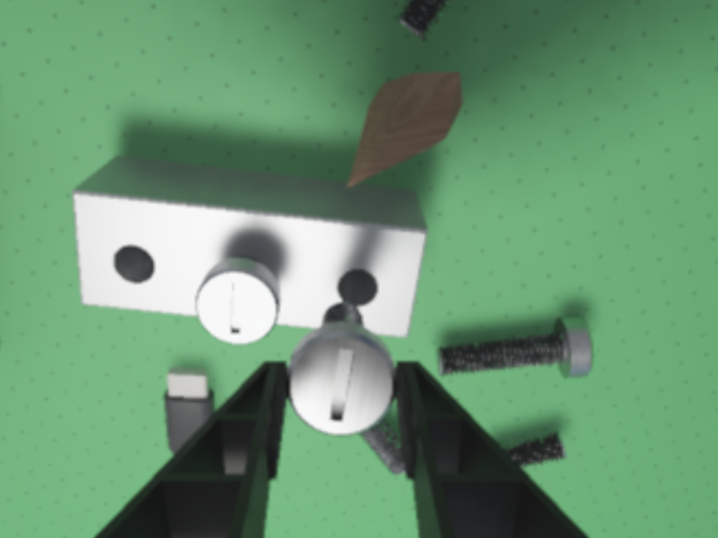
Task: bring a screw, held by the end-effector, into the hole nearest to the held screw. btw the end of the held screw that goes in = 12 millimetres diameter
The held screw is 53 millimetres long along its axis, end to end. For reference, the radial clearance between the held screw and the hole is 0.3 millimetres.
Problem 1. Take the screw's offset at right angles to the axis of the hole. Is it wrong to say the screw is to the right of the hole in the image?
Yes
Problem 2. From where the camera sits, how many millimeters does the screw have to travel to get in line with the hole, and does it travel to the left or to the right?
4.6 mm, to the right
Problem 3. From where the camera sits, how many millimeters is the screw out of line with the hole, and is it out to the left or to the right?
4.6 mm, to the left
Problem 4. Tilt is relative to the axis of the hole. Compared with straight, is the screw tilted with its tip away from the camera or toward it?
It's tilted with its tip away from the camera.
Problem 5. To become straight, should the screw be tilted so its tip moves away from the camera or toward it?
It should be tilted so its tip moves toward the camera.
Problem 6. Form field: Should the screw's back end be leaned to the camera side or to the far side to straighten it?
The back end should be leaned 13° to the far side.
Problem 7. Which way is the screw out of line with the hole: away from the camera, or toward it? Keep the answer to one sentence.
It is out of line away from the camera.
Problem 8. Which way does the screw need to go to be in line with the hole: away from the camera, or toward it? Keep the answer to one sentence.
It needs to go toward the camera.
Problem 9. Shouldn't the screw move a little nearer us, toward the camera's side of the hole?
Yes
